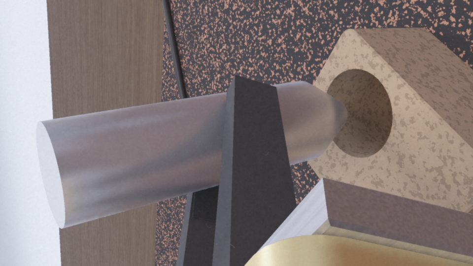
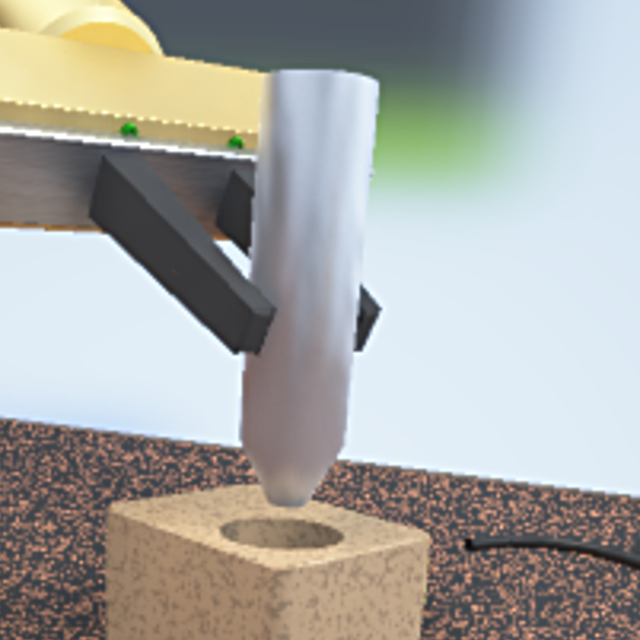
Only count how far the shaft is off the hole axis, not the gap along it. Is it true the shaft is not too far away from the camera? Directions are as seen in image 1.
No
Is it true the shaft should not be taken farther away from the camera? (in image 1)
Yes
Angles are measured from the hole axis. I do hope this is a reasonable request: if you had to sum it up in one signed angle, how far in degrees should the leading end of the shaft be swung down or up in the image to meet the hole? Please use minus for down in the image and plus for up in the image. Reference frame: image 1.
-3°
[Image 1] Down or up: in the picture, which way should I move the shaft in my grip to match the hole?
down
